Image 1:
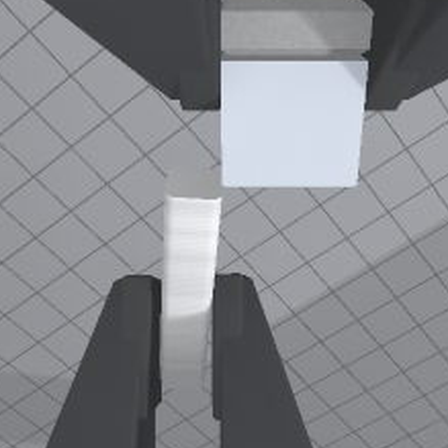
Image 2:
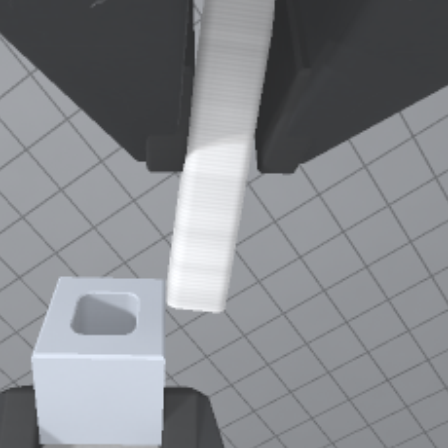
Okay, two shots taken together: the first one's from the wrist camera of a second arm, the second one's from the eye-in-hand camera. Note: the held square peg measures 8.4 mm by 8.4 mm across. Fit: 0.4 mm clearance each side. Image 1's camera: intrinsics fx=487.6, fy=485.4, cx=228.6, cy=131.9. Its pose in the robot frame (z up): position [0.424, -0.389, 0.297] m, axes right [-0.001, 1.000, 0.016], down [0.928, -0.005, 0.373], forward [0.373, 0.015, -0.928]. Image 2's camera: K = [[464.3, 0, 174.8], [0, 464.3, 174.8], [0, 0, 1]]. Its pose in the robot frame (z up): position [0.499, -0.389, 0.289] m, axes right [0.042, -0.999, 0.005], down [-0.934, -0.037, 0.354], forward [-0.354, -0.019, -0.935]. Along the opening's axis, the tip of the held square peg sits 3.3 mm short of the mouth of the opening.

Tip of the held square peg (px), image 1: [194, 182]
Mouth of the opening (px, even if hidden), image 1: [282, 162]
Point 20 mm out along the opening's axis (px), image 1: [277, 276]
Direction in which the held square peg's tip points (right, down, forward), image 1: [0.09, -0.88, -0.46]
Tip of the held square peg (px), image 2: [194, 295]
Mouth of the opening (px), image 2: [106, 311]
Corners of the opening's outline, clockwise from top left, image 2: [80, 292], [138, 293], [135, 334], [69, 333]
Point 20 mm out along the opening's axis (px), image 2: [103, 190]
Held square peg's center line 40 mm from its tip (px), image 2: [237, 8]
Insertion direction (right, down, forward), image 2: [-0.04, 0.92, 0.40]
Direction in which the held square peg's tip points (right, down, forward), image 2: [-0.12, 0.96, 0.25]
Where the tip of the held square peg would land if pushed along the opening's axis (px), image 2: [193, 313]
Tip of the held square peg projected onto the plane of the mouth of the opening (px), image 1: [194, 161]
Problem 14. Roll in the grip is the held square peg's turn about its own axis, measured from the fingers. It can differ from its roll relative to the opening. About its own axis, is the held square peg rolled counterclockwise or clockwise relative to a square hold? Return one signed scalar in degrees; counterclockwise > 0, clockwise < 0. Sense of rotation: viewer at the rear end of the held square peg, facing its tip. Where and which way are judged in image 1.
0
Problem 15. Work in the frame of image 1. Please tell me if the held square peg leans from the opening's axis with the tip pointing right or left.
Right
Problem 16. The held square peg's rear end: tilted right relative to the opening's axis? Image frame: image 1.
No
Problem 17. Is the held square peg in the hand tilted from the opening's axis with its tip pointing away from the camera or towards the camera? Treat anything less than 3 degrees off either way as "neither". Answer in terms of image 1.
Towards
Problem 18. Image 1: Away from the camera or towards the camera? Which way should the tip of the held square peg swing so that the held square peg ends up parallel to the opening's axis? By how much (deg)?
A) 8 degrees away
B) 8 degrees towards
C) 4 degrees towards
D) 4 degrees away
A
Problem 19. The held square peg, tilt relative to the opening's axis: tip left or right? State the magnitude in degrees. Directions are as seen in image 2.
Left, 5 degrees
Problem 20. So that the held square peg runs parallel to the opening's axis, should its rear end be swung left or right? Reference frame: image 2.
Left
